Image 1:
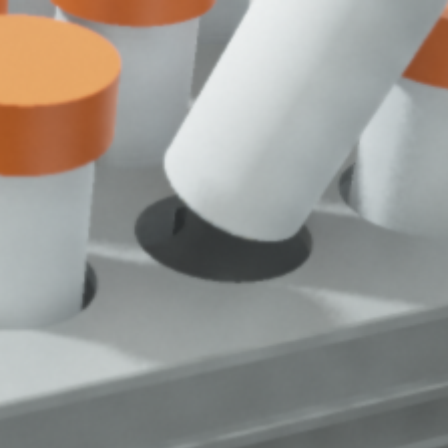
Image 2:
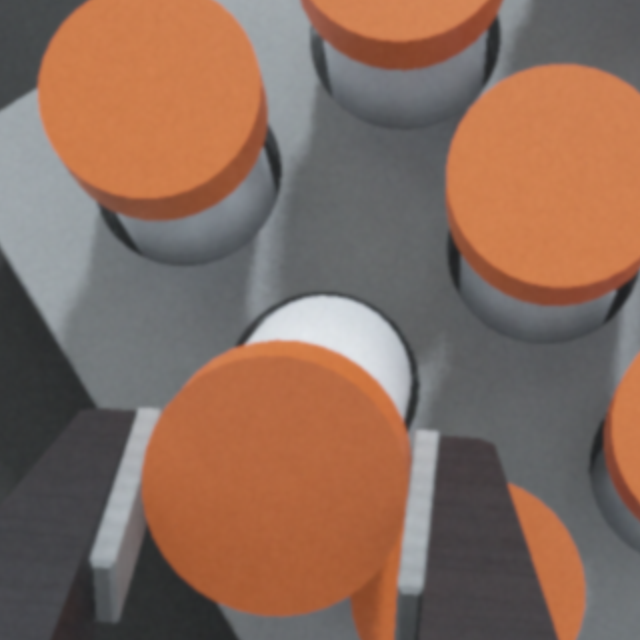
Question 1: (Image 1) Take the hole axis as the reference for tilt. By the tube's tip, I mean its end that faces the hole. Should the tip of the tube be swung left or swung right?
It should be swung right.
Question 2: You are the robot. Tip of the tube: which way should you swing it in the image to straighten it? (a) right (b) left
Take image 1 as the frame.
a
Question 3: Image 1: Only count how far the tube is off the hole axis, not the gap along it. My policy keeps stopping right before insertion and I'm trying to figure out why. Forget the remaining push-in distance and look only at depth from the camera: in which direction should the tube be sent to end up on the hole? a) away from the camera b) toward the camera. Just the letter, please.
b
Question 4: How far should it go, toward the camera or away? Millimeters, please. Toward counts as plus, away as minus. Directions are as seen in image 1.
+0.9 mm
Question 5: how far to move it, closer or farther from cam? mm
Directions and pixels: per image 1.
closer, 0.9 mm
